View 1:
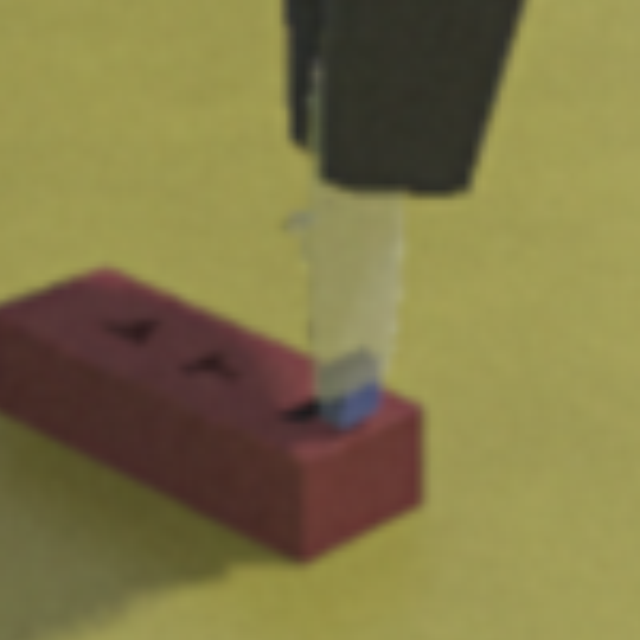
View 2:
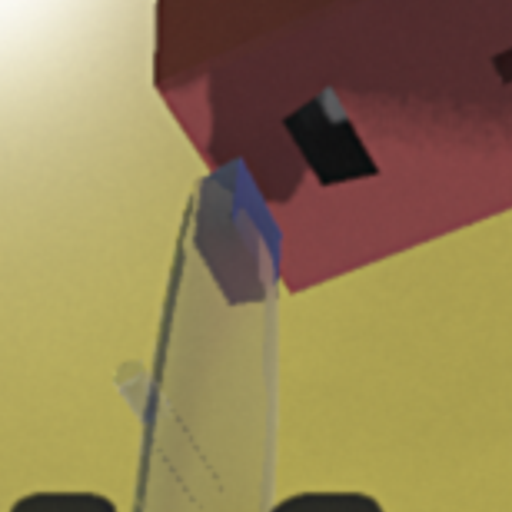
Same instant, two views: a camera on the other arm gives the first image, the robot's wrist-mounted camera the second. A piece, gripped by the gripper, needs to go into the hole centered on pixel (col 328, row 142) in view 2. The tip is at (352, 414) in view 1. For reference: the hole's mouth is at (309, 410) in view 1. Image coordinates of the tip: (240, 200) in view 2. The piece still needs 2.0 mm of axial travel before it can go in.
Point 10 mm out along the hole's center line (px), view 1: (308, 339)
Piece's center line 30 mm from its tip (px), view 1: (355, 199)
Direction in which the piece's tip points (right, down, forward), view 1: [-0.09, 0.79, 0.60]
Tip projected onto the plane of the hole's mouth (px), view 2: (239, 183)
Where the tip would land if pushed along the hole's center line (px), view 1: (352, 428)

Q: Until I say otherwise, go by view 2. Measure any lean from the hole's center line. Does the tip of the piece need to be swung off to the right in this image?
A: No.

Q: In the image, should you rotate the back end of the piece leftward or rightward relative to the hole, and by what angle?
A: Rightward, 5°

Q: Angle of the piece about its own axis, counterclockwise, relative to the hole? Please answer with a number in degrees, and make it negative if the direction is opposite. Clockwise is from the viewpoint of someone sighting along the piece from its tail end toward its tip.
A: -2

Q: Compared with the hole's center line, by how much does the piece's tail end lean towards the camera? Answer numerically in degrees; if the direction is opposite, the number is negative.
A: 1

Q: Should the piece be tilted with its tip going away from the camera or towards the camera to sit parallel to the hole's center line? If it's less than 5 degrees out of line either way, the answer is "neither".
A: neither

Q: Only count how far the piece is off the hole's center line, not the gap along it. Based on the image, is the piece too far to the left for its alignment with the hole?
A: Yes

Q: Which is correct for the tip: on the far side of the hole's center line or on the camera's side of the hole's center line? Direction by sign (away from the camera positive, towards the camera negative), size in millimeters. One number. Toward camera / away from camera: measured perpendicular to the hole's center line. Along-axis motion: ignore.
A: 3.2

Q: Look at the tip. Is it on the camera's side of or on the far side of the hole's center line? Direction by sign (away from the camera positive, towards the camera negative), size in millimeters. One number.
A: 3.2
